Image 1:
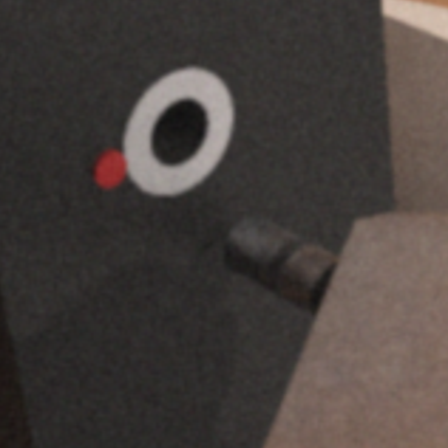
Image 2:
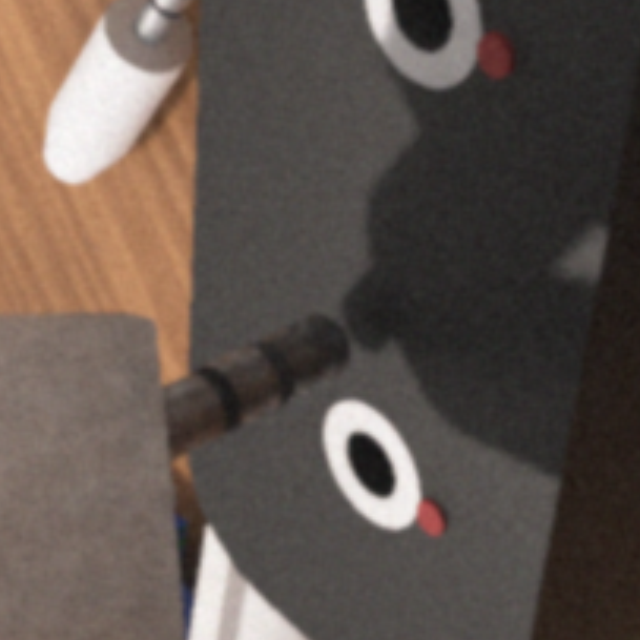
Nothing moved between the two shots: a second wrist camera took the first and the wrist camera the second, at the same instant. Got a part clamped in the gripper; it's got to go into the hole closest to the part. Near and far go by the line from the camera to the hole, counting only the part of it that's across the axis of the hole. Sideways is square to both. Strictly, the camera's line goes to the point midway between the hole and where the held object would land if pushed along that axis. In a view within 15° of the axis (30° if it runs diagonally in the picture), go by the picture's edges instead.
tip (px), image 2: (334,340)
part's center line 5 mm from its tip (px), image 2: (260,377)
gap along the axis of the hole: 1 mm
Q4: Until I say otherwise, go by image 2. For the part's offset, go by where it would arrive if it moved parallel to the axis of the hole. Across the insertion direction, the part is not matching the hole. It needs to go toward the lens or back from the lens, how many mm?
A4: Back from the lens, 5 mm.
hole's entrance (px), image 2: (371,464)
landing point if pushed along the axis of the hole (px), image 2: (355,330)
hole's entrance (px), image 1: (179,132)
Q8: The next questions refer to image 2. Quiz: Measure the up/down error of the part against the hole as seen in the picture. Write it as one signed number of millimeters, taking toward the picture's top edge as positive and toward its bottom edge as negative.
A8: +7 mm
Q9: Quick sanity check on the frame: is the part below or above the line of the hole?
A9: Above
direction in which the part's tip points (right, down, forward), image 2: [0.80, -0.35, 0.49]
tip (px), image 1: (241,241)
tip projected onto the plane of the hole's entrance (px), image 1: (225,232)
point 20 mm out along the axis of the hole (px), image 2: (68,629)
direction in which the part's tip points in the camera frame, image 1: [-0.78, -0.34, 0.53]
